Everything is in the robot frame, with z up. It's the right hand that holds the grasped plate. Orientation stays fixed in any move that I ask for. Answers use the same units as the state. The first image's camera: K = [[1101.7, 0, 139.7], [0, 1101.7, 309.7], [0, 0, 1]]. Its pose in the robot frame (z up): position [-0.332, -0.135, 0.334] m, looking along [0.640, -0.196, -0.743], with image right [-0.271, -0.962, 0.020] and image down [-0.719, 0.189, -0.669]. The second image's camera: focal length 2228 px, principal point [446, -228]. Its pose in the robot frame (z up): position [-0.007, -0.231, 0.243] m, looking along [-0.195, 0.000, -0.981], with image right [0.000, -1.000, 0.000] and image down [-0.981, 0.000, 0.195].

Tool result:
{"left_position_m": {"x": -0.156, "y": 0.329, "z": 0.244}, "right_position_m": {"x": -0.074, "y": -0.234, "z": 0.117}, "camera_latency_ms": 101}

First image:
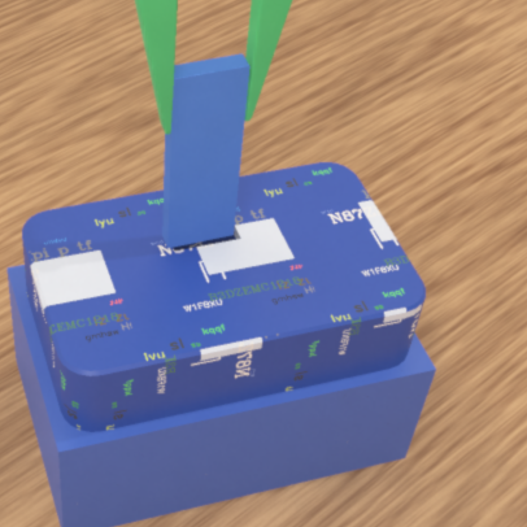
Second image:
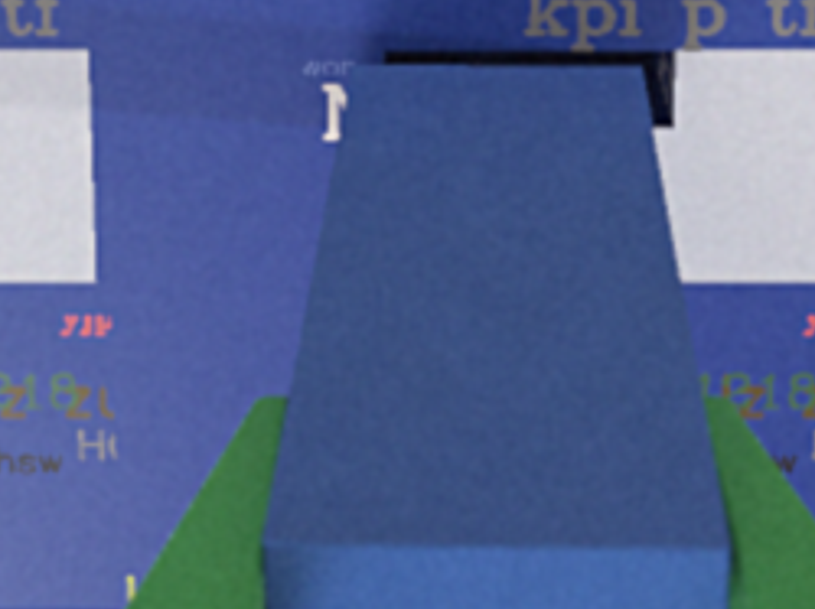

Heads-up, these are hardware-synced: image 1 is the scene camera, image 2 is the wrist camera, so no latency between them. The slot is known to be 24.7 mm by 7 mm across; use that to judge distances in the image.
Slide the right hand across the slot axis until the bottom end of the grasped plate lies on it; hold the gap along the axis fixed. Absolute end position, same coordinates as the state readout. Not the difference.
{"x": -0.074, "y": -0.237, "z": 0.117}

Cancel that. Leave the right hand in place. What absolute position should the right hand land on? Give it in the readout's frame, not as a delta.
{"x": -0.074, "y": -0.234, "z": 0.117}

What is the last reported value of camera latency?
101 ms
